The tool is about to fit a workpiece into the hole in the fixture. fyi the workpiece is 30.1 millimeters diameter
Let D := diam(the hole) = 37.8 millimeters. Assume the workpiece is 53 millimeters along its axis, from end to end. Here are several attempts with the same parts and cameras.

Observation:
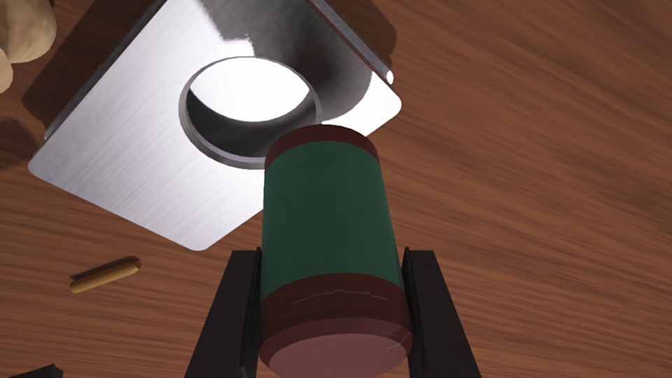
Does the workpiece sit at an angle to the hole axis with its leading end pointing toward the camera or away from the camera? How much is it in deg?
3° toward

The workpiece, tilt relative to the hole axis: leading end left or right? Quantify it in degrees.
0°
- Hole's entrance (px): (251, 119)

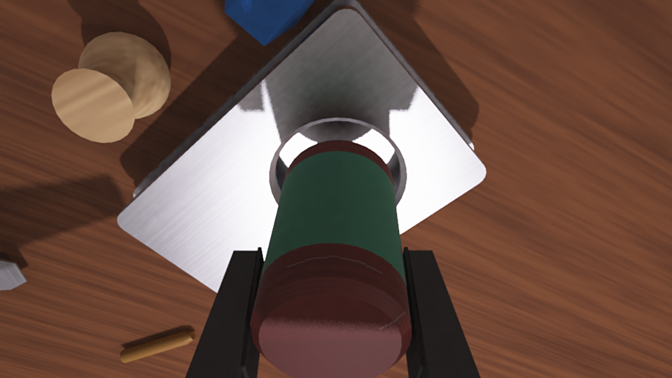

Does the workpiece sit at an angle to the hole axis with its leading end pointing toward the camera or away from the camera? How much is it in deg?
0°

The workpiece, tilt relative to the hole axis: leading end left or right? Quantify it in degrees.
2° right
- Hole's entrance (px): (337, 181)

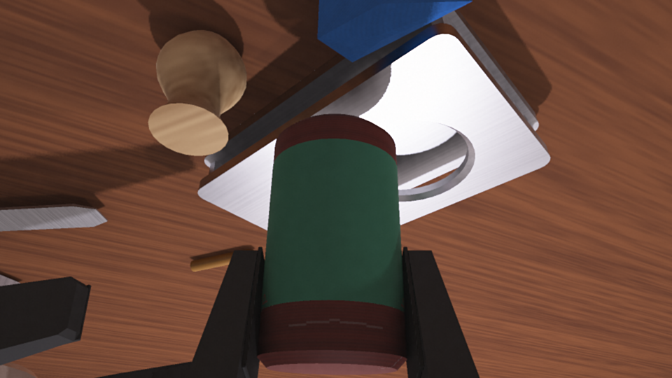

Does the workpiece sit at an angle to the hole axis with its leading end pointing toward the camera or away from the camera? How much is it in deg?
8° toward

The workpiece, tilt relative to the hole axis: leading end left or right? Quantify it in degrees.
2° right
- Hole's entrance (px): (407, 166)

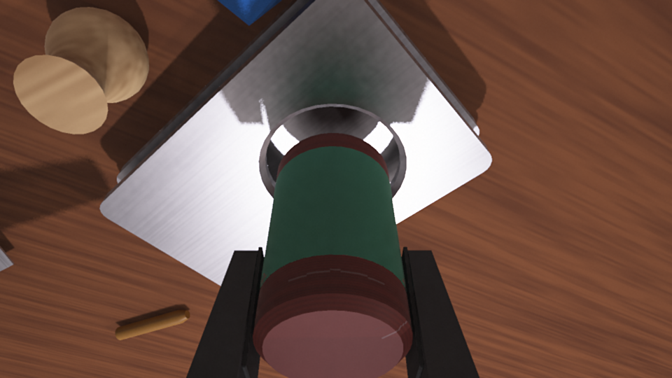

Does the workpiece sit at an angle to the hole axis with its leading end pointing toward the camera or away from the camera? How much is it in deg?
0°

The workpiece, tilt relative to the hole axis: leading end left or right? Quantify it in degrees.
0°
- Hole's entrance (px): (332, 169)

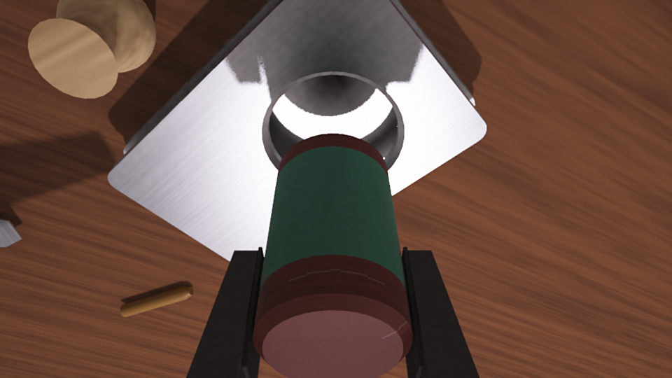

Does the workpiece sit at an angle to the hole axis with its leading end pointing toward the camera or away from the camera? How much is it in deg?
0°

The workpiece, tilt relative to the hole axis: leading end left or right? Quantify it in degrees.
0°
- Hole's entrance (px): (333, 138)

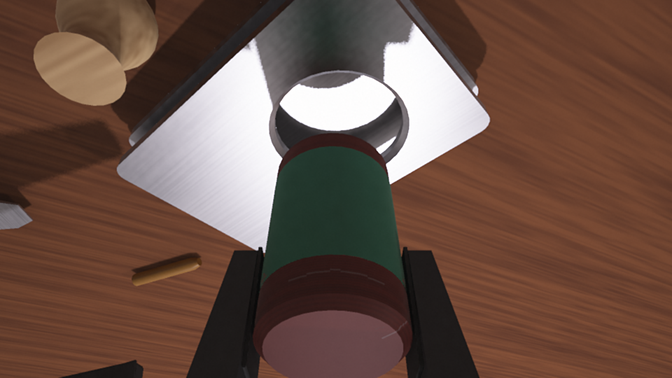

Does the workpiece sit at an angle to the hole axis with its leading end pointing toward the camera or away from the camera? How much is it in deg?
8° away

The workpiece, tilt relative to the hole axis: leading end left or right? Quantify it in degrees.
1° right
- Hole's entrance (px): (339, 131)

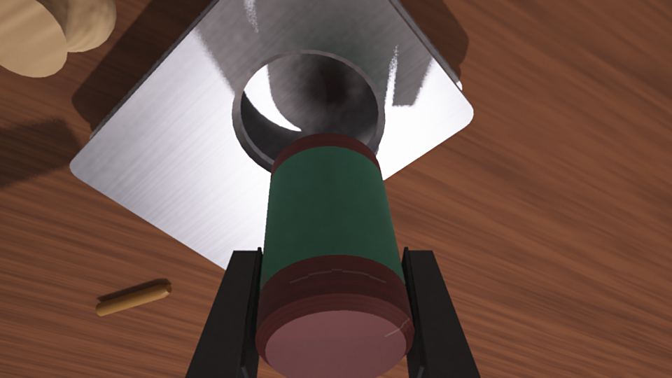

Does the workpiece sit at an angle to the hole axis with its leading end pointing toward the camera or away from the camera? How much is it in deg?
0°

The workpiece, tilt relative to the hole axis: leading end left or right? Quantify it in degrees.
3° left
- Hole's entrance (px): (308, 123)
